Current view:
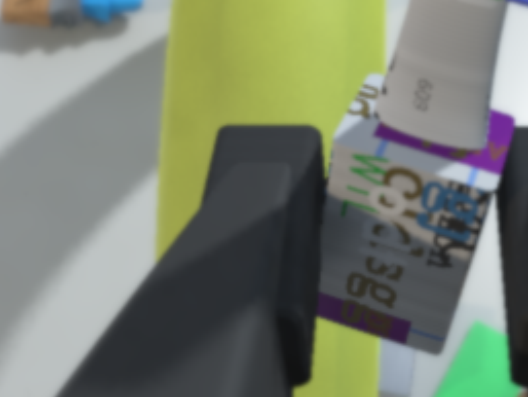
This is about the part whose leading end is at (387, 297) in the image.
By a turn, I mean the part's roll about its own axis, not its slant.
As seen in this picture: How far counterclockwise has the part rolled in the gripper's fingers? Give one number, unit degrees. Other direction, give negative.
-15
